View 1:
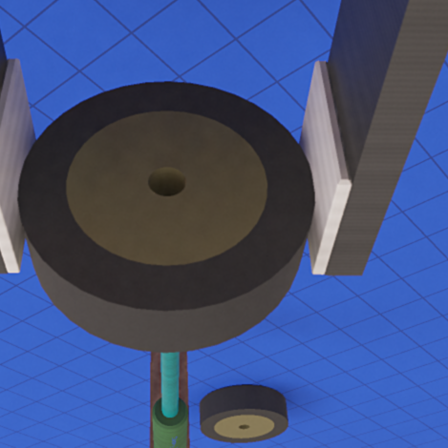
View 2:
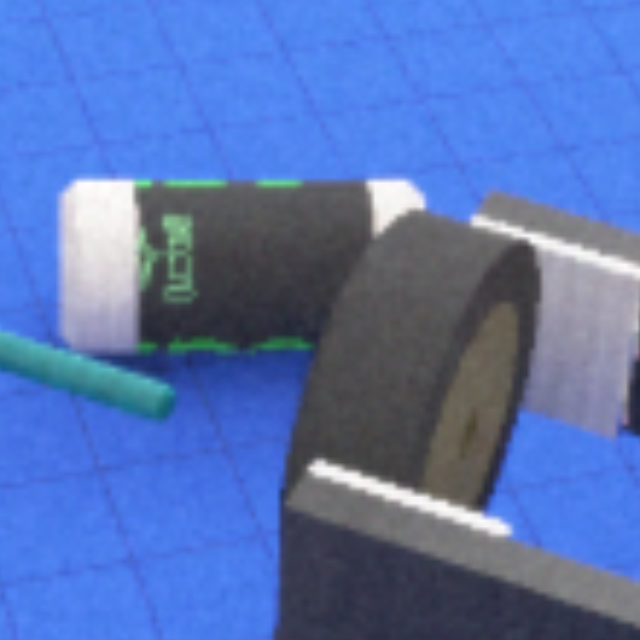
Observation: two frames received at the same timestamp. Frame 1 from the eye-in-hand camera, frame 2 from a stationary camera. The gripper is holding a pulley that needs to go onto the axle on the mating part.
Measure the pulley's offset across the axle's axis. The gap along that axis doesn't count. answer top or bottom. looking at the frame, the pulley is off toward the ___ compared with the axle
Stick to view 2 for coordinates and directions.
top
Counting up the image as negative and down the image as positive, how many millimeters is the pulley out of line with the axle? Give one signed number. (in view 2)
-6.3 mm
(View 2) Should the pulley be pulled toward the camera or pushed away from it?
pushed
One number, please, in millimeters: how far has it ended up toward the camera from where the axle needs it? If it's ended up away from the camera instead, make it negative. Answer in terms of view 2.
+5.4 mm
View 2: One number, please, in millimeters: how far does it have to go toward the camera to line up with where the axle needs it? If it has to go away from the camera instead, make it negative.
-5.4 mm
